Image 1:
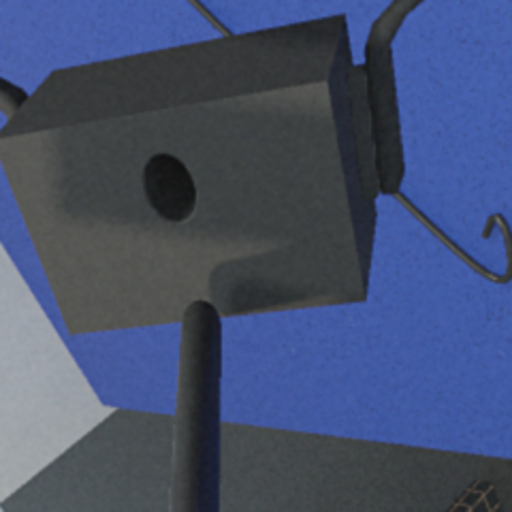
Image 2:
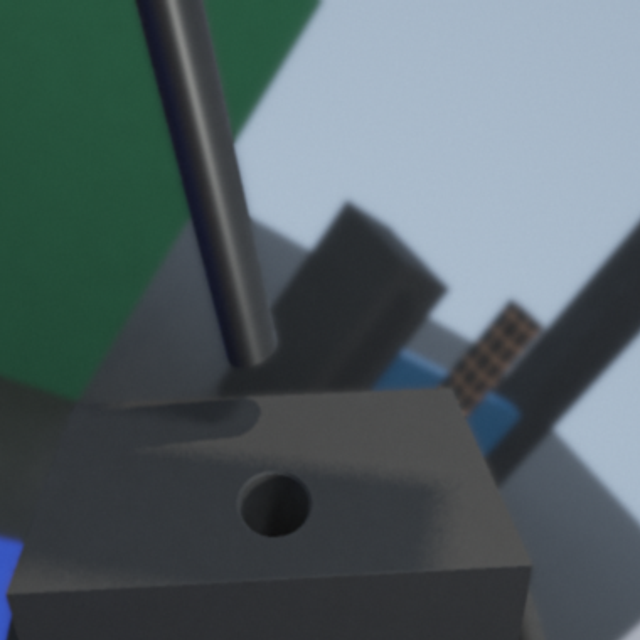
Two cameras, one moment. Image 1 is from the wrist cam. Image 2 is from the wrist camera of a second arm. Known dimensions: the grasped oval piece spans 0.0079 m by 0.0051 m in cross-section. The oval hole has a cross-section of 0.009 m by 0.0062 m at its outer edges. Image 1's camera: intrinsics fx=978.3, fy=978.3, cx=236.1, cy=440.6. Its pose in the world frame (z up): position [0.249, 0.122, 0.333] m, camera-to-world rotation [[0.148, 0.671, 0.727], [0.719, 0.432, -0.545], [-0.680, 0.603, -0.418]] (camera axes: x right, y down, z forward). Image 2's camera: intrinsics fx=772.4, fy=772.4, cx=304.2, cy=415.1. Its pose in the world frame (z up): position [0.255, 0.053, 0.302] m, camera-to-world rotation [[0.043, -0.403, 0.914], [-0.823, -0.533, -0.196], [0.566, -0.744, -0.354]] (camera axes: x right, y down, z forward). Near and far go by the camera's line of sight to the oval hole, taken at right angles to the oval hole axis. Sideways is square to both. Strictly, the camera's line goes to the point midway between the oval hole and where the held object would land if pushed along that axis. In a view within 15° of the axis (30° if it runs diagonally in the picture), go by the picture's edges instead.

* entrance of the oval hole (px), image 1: [170, 189]
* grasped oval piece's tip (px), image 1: [201, 326]
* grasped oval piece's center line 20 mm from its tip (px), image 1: [197, 430]
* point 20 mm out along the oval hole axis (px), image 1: [129, 272]
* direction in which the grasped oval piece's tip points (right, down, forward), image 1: [-0.01, -0.65, 0.76]
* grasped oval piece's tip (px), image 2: [252, 350]
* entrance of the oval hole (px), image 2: [274, 501]
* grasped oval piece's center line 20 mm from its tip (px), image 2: [204, 146]
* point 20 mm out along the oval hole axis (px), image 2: [265, 292]
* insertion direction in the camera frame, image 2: [0.01, 0.85, 0.53]
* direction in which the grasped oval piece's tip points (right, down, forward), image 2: [0.18, 0.85, 0.49]
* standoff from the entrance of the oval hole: 7 mm
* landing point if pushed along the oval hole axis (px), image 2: [255, 412]
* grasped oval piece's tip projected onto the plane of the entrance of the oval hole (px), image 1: [212, 295]

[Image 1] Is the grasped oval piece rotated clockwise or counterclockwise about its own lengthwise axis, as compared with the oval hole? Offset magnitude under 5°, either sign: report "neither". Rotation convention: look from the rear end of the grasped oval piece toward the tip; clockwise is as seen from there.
clockwise

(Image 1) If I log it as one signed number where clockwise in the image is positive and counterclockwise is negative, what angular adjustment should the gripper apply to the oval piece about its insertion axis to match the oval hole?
-13°

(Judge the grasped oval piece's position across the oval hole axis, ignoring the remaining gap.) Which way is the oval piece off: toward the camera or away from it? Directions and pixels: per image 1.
Away from the camera, 12 mm.

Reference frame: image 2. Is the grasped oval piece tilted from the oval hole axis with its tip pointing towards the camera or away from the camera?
towards

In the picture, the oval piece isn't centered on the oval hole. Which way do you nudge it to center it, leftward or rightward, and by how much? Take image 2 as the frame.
Rightward, 1 mm

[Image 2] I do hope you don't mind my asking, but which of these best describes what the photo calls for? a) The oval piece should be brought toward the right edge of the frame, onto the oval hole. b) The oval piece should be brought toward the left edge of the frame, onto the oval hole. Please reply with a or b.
a
